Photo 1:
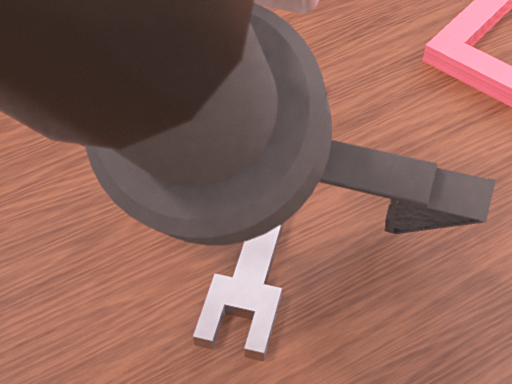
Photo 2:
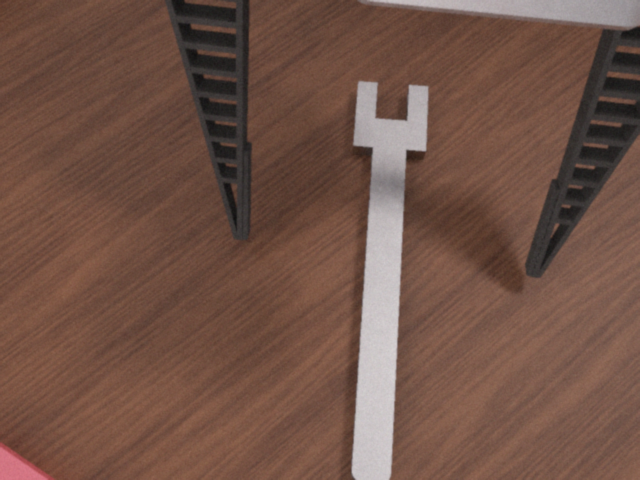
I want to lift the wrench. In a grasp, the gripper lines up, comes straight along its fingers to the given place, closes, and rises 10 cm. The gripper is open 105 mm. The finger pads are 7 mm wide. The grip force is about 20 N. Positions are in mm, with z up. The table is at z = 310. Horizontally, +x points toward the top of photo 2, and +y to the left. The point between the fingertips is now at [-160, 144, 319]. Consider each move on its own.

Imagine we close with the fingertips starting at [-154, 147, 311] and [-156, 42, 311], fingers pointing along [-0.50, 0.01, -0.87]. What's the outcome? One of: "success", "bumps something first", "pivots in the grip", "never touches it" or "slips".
bumps something first

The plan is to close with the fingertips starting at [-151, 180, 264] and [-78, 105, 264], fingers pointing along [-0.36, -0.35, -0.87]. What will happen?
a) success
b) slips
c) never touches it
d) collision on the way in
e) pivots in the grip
d

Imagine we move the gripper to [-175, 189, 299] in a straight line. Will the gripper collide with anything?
Yes

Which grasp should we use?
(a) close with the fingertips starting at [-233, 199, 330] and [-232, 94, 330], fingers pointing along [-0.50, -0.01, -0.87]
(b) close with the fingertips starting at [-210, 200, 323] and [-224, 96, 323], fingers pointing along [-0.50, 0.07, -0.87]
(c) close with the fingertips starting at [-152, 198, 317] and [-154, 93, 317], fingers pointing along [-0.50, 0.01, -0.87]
(c)
